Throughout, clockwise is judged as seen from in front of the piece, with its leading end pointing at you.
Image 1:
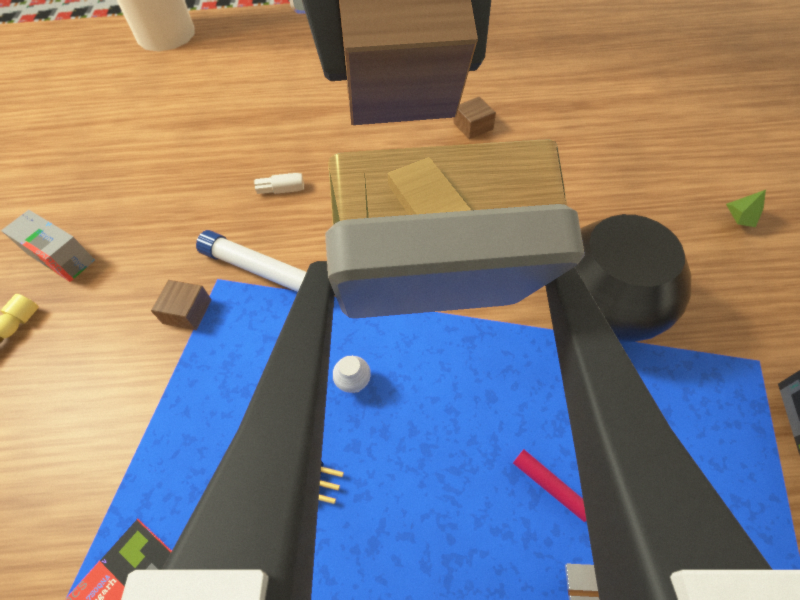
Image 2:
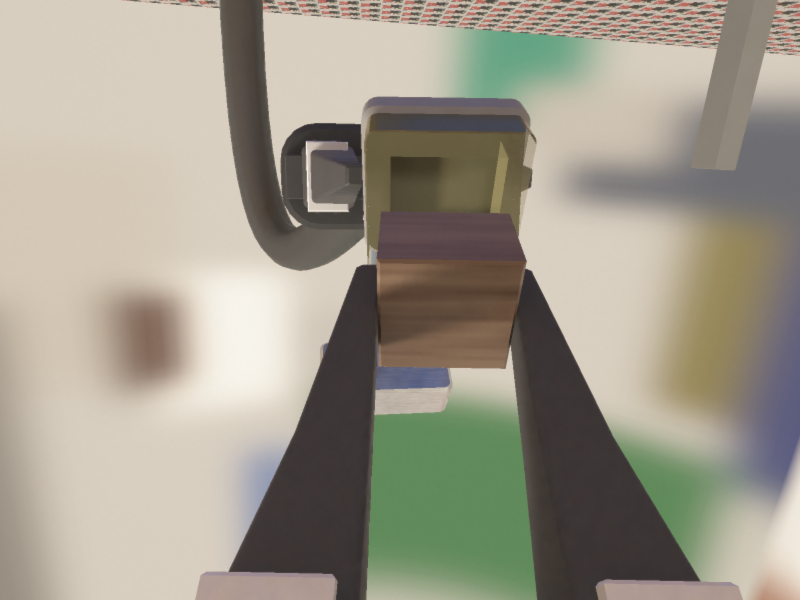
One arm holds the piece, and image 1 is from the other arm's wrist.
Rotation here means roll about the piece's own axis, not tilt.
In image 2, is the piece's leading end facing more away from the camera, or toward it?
Away
